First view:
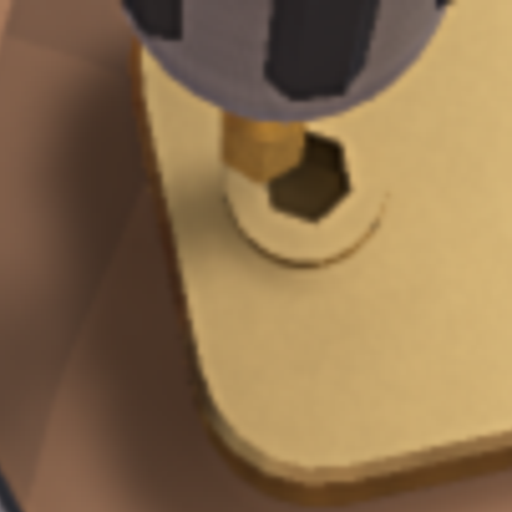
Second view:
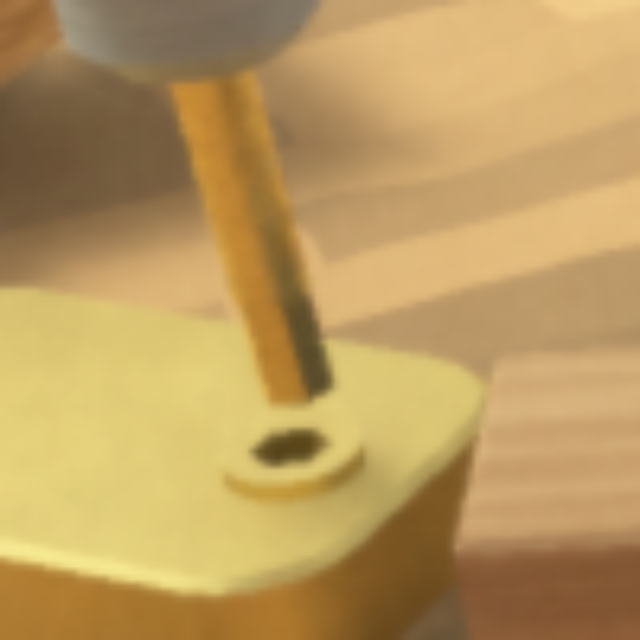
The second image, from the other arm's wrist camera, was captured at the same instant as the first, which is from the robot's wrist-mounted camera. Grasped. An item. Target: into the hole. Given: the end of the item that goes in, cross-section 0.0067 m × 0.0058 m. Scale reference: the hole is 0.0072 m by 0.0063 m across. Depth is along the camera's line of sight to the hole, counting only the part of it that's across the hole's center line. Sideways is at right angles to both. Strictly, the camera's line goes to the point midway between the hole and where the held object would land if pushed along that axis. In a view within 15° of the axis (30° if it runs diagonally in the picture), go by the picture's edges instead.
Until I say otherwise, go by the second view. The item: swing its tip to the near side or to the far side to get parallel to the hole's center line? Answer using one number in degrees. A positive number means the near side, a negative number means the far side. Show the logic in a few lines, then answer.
If it were straight, the item would be seen about 61° from end-on
It's seen about 63° from end-on
Its top leans 63 - 61 = 2° to the far side, so its tip points to the near side
Final answer: -2

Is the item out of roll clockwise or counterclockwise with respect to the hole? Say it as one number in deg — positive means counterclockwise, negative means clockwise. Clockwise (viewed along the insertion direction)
-12

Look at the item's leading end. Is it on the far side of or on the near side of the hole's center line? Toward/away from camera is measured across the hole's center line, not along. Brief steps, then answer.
The second view: tip at (299, 392), hole at (290, 447)
The first view: tip at (259, 139), hole at (306, 175)
Let g be the gap along the axis, d the offset away from the second view's camera, and s the offset to the right in the second view
s ≈ 1.7 mm
In the second view it looks 4.6 mm out along the axis: 0.87 g + 0.49 d = 4.6
In the first view it looks -3.4 mm across the axis (right is positive): 0.79 d - 0.61 s = -3.4
Solving: g = 7.0 mm, d = -3.0 mm
Final answer: near side

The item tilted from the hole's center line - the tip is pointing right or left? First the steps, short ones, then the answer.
Tip at (299, 392)
30 mm back along its center line: (212, 77)
If it were straight, that would be at (229, 79)
The difference has a component of 16.8 px left
At about 12.79 px/mm, that's 16.8 / 12.79 = 1.3 mm
Its top leans asin(1.3 / 30) = 2° that way, so its tip points right
Final answer: right
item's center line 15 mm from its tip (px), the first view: (268, 65)
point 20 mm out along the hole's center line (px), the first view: (308, 87)
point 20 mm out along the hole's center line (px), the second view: (245, 249)
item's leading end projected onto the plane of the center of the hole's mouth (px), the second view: (314, 460)
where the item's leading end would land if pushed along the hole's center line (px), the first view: (260, 168)
